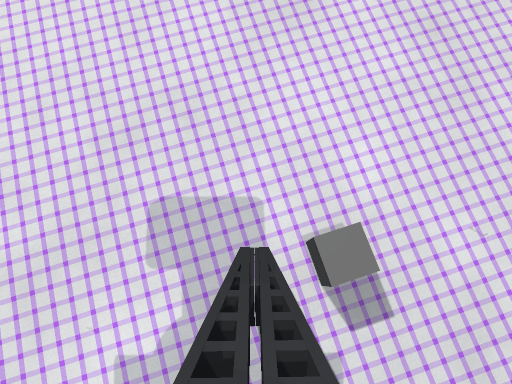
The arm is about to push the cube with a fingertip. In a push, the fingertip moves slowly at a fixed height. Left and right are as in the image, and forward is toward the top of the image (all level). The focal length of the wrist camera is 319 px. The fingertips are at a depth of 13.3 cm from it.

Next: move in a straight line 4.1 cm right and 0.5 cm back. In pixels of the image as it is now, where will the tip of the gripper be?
(354, 279)

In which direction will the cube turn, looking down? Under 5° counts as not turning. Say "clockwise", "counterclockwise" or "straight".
counterclockwise
